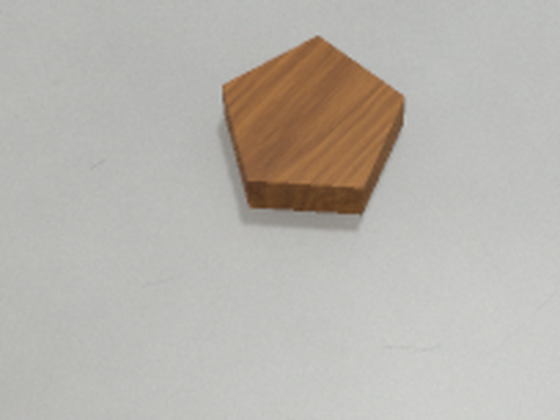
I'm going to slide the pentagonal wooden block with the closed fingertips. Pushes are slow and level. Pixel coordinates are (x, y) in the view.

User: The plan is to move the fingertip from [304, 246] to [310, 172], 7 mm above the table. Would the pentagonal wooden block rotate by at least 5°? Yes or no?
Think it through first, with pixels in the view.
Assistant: In the view, it goes mostly up.
The center of mass is at [311, 130].
The push's line passes through the center of mass.
Pushing up, through the center of mass, slides it with almost no turn.
Answer: No
